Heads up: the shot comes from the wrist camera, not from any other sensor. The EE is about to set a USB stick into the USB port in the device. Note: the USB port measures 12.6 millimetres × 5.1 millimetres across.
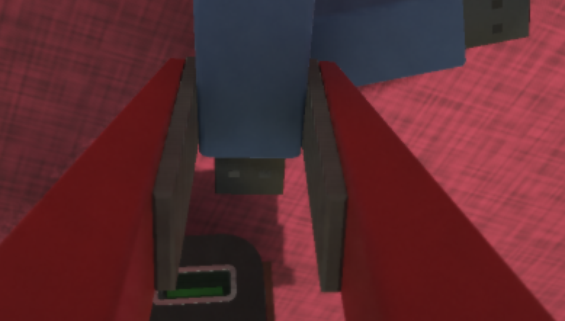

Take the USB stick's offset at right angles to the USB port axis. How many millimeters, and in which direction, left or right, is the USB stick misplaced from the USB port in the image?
10.9 mm, right
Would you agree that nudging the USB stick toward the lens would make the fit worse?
No
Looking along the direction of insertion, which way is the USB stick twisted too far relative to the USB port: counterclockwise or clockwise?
clockwise
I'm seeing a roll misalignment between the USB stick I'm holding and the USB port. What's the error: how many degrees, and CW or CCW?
2.6° CW
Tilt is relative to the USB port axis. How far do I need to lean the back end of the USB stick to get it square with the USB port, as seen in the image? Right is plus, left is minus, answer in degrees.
-2.2°
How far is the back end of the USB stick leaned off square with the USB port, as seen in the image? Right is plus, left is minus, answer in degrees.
2.2°
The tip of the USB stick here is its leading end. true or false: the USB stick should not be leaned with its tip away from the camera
true
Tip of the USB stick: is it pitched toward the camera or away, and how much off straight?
Away, 3.3°
